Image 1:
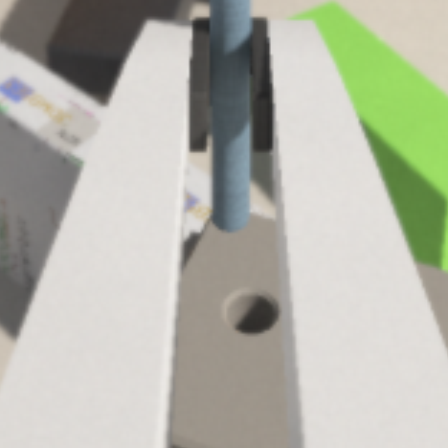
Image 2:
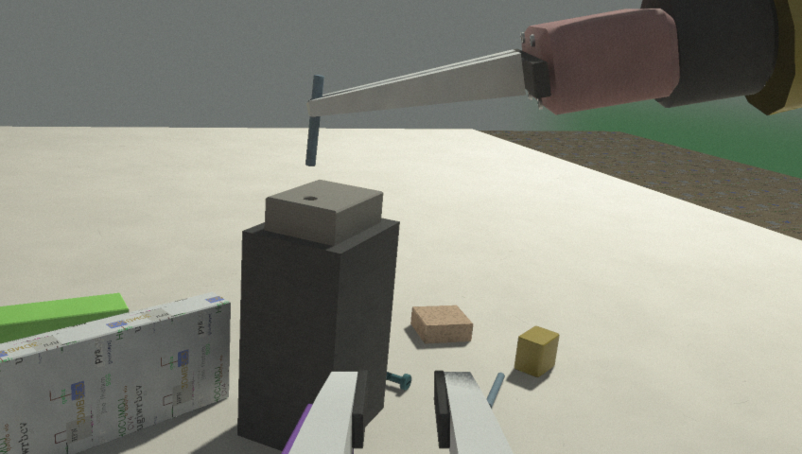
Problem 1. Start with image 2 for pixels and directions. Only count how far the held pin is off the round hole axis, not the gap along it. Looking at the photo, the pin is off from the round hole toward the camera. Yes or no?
Yes
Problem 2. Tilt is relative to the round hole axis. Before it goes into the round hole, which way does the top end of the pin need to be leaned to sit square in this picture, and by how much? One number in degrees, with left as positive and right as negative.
2.6°
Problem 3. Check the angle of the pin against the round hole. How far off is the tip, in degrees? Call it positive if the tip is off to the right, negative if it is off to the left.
-2.6°
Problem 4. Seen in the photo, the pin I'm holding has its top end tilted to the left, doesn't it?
No
